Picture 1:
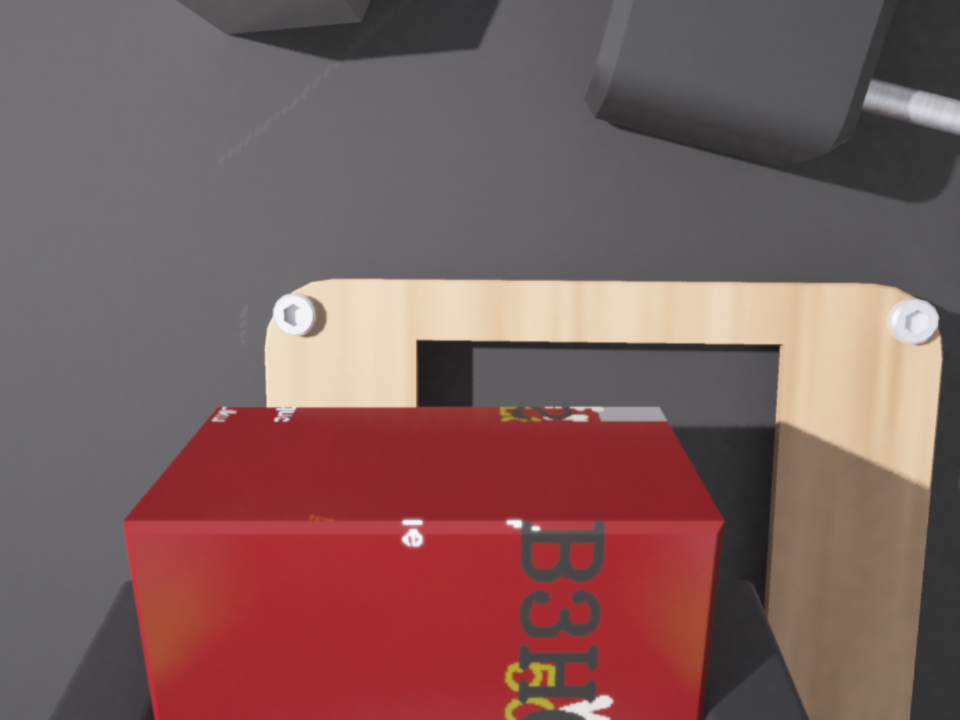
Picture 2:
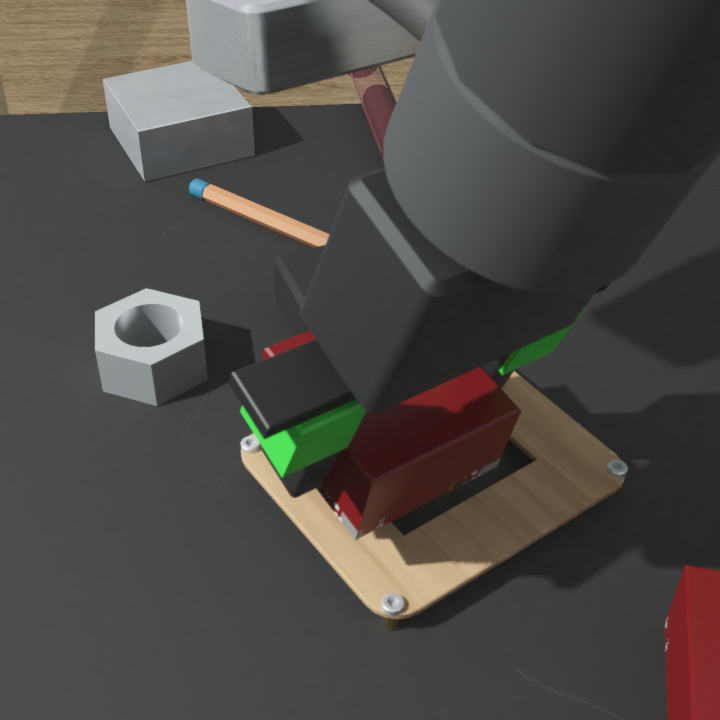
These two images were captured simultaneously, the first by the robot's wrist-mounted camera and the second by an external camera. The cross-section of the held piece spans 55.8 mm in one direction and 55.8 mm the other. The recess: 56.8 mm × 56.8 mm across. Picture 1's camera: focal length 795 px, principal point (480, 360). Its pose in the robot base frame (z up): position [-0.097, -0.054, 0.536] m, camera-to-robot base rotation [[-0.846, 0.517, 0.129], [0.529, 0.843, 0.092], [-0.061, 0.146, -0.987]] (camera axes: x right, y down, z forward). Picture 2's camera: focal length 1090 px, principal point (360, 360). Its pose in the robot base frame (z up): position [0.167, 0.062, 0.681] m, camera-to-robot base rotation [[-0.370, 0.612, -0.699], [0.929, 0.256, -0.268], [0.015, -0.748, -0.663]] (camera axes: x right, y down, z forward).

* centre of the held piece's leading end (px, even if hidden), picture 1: (442, 591)
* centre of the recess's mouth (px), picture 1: (593, 517)
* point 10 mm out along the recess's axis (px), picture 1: (598, 541)
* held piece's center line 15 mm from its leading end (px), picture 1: (436, 665)
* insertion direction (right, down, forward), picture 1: [0.06, -0.15, 0.99]
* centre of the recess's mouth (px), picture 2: (419, 444)
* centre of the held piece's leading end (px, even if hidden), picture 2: (375, 439)
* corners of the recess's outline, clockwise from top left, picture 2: (303, 430), (431, 366), (537, 459), (404, 535)
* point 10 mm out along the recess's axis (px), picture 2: (420, 423)
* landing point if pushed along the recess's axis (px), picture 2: (374, 480)
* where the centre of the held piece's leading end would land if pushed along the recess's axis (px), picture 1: (454, 539)
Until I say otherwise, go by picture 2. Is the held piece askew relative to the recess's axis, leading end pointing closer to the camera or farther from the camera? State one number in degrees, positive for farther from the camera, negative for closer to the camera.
+6
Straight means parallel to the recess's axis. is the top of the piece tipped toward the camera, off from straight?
yes
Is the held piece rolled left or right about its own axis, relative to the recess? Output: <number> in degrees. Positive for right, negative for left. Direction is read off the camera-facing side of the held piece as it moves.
0
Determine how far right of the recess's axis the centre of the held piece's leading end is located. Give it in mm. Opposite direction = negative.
-14
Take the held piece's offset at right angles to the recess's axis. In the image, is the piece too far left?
Yes
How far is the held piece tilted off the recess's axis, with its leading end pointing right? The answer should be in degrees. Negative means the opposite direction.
-9
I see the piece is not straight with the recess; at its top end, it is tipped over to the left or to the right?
It is tipped to the right.
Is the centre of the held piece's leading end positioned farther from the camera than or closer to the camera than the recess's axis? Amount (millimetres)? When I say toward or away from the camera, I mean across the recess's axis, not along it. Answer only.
18 mm closer
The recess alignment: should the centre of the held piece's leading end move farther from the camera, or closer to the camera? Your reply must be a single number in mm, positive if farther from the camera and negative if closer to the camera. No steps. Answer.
+18
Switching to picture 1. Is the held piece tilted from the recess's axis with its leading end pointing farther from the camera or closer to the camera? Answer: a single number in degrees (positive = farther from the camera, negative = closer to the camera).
-10
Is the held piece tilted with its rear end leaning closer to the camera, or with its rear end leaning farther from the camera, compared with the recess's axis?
farther
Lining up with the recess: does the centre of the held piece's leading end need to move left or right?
right
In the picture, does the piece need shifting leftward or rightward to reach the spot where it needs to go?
It needs shifting rightward.
